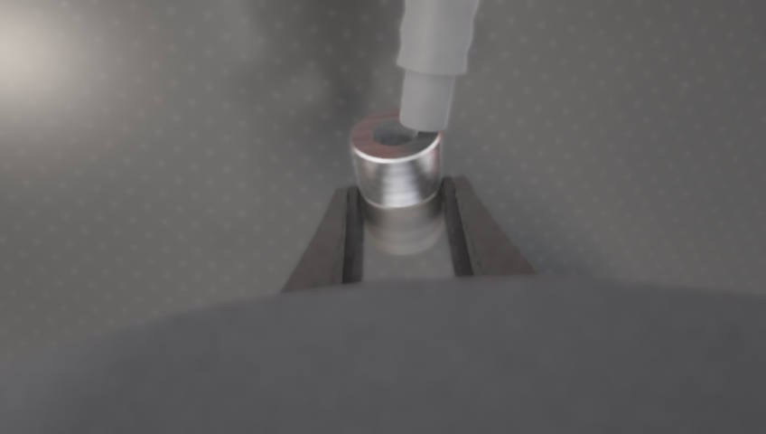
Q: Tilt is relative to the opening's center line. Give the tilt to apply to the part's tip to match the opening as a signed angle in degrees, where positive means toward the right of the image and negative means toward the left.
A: +11.7°
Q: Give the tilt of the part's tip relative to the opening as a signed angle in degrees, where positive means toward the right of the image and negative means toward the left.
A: -11.7°
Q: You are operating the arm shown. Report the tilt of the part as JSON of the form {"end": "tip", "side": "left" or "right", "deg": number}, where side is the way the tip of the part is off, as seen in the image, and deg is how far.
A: {"end": "tip", "side": "left", "deg": 11.7}
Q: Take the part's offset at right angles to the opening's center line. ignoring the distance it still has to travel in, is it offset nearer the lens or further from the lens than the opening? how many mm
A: nearer the lens, 1.0 mm
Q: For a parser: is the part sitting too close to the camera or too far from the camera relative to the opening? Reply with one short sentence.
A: It is too close to the camera.
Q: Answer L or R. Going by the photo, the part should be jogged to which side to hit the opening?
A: L
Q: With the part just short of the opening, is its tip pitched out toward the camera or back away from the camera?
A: Out toward the camera
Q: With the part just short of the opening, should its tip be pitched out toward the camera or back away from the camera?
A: Back away from the camera
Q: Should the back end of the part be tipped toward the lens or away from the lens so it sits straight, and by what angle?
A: Toward the lens, 15.7°
